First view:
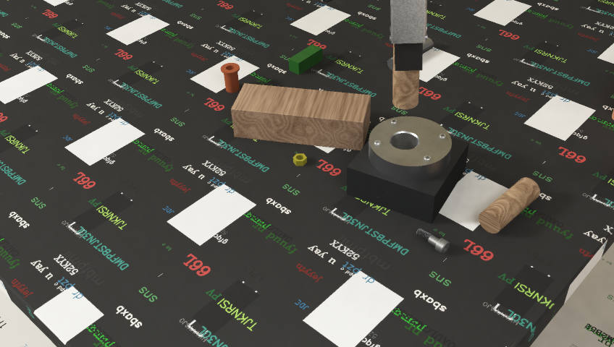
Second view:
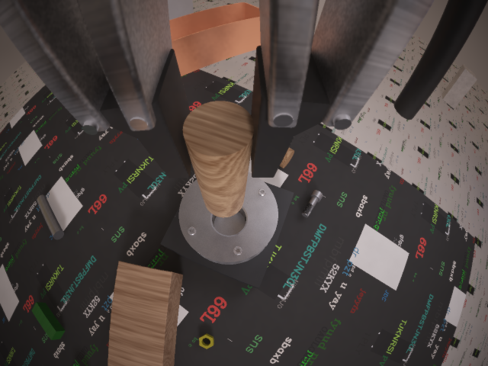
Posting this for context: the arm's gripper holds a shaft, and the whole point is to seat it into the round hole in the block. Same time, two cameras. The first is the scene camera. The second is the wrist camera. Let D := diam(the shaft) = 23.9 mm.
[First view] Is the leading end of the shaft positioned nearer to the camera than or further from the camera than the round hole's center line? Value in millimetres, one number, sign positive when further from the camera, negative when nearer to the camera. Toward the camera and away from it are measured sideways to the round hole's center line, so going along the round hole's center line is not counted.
1.1
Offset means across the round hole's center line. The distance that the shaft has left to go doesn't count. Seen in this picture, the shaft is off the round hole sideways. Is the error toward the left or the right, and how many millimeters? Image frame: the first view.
Toward the left, 1.6 mm
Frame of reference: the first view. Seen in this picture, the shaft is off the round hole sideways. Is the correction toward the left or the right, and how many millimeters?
Toward the right, 1.6 mm
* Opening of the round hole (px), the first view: (404, 140)
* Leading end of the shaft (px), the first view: (405, 101)
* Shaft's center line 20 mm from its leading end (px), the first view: (405, 84)
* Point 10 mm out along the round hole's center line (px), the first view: (405, 132)
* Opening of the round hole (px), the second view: (229, 218)
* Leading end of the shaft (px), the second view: (224, 198)
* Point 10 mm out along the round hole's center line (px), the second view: (228, 214)
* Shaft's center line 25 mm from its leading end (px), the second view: (222, 180)
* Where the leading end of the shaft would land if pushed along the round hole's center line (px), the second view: (227, 220)
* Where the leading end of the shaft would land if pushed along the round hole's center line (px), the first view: (402, 139)
